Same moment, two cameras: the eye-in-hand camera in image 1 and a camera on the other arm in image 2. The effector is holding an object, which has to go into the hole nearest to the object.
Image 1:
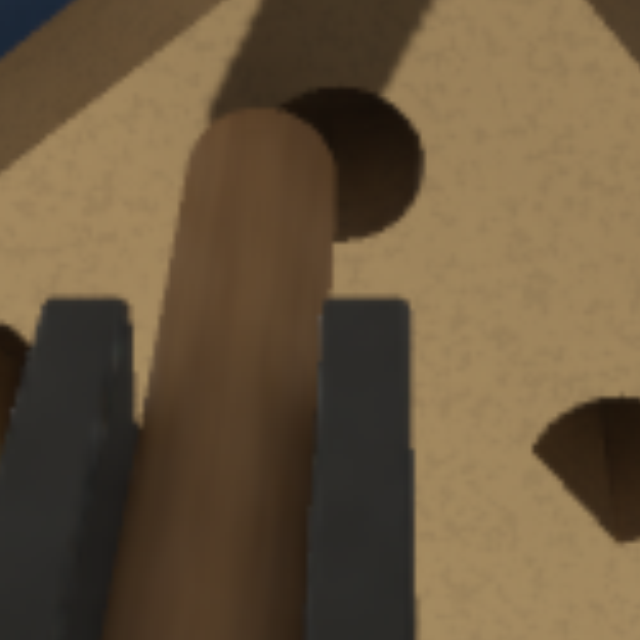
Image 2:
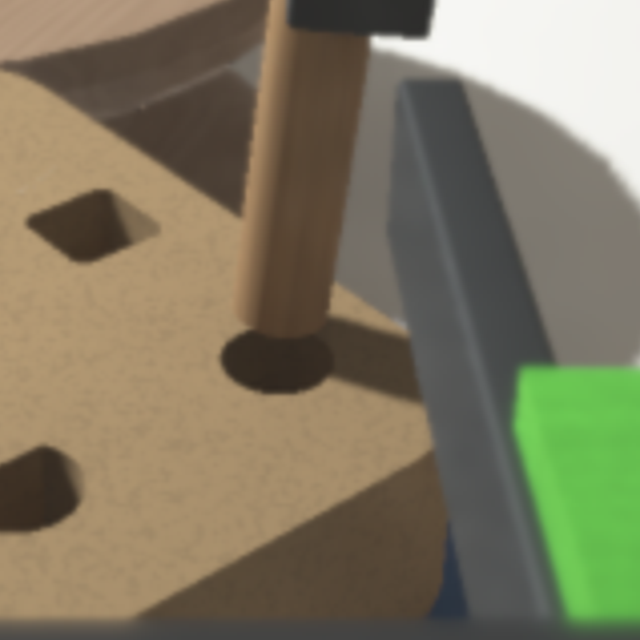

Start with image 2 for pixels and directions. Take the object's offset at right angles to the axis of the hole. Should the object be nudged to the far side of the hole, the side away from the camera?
No
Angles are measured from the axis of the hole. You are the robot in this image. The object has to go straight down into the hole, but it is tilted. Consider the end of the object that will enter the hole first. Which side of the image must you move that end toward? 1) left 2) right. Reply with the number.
2
